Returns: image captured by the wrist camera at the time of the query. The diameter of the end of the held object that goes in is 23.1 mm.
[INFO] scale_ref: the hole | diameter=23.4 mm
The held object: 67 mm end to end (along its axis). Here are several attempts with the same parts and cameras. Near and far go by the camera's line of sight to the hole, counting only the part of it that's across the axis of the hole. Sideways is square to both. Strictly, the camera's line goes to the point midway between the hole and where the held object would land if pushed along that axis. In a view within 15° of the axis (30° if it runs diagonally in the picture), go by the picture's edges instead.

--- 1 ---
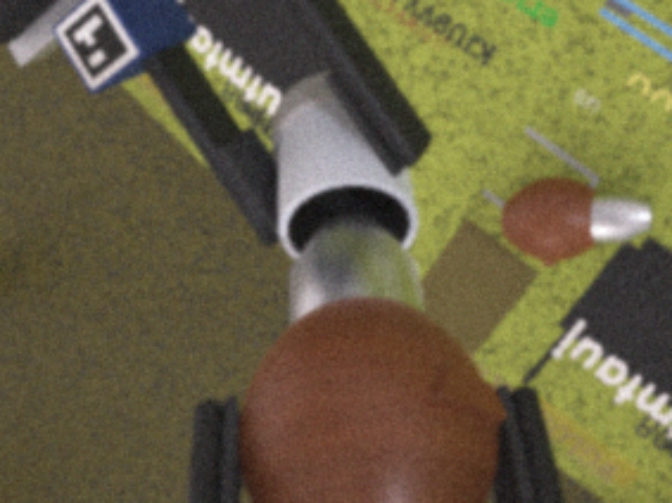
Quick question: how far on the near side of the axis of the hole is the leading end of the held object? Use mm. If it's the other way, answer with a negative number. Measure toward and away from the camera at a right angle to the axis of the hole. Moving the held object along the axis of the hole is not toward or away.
0
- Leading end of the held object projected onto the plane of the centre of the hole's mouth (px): (348, 229)

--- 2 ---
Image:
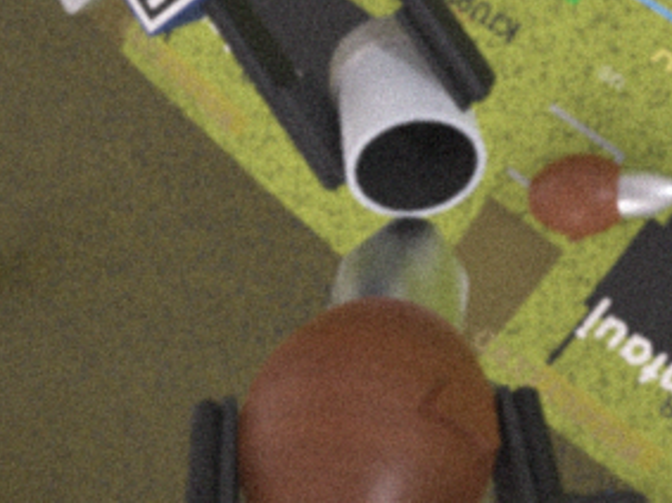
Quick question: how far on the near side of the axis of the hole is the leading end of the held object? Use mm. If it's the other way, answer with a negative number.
-11
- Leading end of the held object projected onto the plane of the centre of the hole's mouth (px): (407, 210)

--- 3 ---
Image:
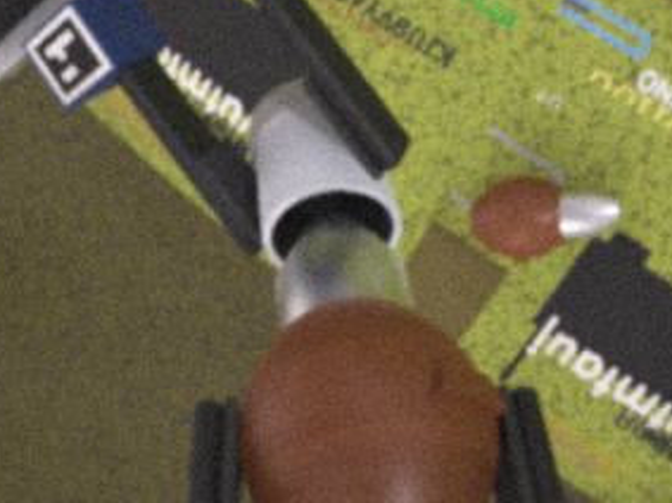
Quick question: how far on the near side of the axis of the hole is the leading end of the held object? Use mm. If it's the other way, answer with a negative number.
0
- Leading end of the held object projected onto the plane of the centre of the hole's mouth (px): (332, 234)

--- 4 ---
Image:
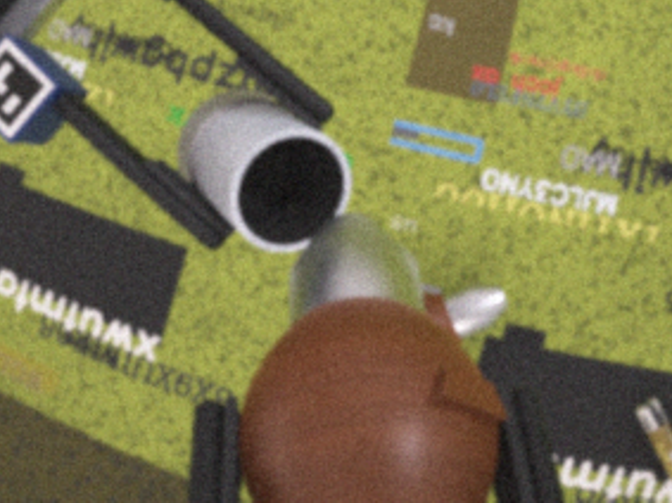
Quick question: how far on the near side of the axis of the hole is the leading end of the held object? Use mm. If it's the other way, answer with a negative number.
-7
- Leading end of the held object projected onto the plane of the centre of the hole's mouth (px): (314, 208)

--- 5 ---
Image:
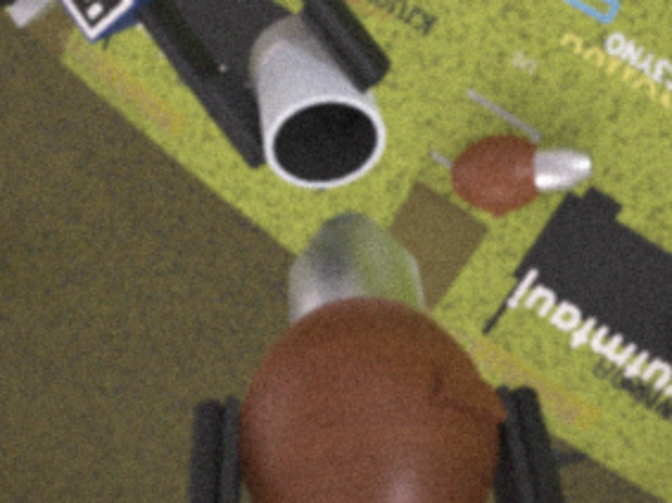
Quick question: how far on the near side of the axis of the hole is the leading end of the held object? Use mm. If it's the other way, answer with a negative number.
2
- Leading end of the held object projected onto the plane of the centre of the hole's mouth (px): (326, 135)

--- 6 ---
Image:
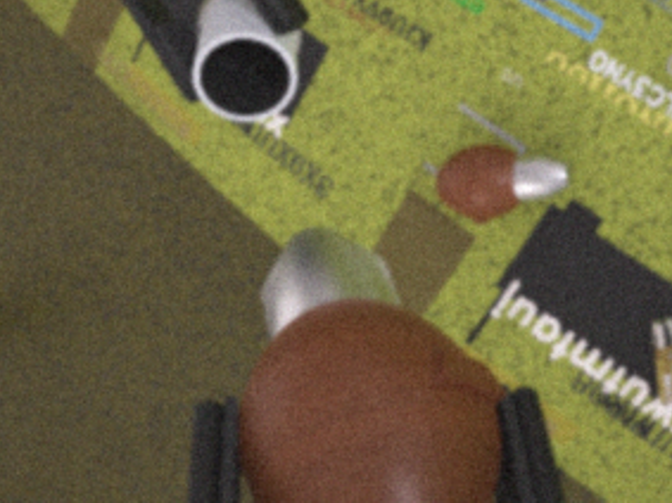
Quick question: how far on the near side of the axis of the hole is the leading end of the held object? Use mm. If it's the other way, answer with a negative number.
0
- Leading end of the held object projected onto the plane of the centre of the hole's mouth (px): (307, 80)

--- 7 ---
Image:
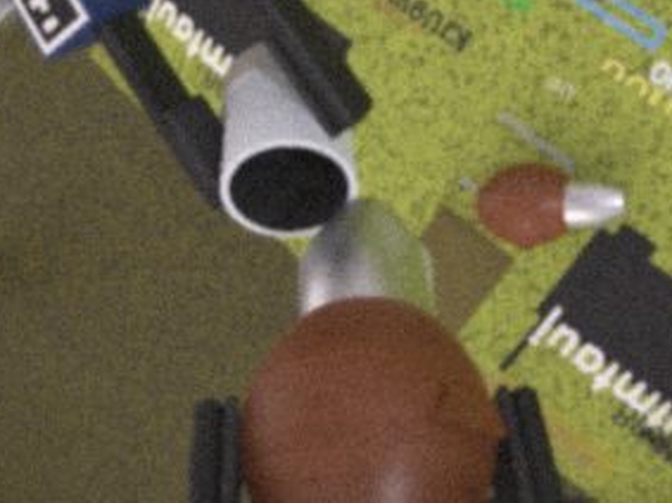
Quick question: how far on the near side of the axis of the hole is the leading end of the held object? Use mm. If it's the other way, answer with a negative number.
0
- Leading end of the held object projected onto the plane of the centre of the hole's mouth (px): (360, 185)

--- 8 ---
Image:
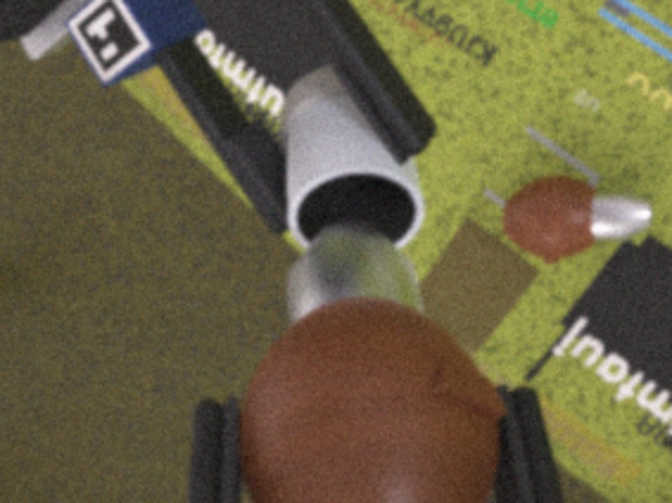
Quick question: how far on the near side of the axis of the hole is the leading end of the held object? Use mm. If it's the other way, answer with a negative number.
-1
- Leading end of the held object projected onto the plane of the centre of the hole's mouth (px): (345, 221)
